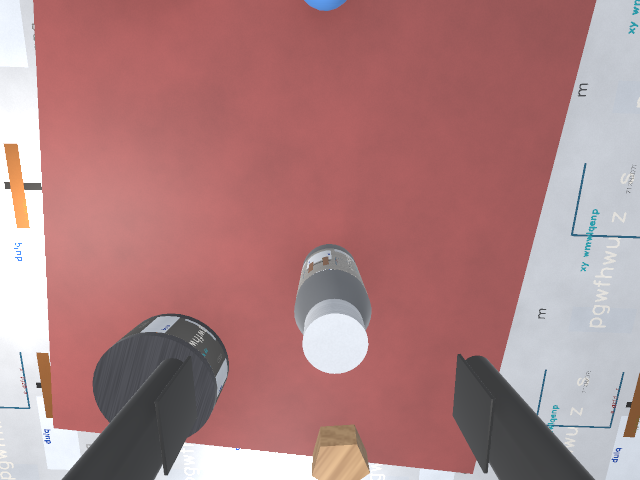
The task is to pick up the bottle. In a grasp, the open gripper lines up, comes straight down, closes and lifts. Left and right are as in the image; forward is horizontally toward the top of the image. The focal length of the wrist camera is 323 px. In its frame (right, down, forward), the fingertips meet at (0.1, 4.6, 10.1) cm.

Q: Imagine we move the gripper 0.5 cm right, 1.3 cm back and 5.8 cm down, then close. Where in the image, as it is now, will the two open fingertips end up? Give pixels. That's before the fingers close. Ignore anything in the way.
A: (252, 335) and (416, 333)

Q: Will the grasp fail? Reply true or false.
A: false

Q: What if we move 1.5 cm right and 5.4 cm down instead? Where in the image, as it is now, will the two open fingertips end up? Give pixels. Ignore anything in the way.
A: (270, 314) and (441, 312)

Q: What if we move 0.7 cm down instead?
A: (202, 373) and (446, 371)

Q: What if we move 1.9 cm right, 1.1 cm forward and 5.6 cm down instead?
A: (278, 290) and (448, 288)
